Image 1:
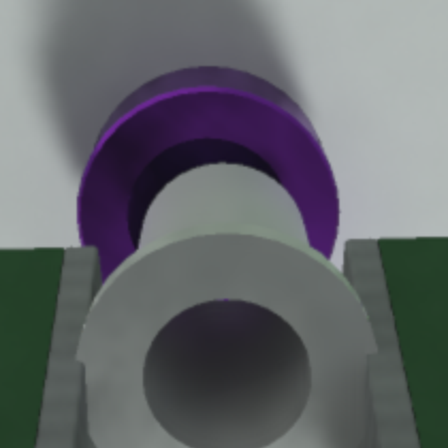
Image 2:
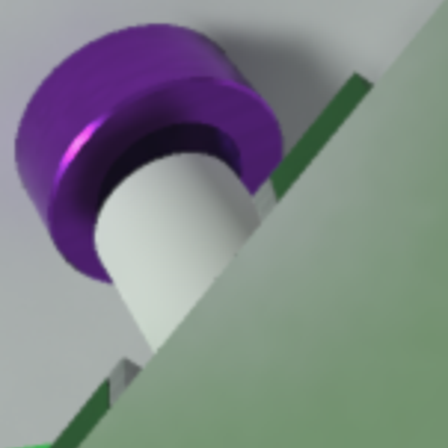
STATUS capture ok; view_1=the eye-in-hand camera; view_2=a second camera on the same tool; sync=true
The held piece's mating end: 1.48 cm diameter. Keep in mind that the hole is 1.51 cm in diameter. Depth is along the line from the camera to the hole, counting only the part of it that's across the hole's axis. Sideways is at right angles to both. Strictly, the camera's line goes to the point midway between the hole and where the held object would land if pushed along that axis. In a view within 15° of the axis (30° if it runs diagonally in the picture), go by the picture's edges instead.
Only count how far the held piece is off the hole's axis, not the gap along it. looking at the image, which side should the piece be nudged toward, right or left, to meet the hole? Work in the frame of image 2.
right
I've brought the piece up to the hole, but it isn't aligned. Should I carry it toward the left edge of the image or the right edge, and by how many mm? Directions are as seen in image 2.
The right edge, 2 mm
